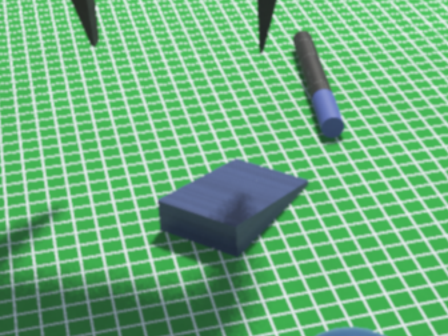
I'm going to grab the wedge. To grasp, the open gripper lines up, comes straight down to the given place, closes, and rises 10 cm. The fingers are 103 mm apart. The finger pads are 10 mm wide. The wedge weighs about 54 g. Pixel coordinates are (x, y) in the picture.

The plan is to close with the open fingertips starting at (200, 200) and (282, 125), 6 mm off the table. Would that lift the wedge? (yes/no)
no
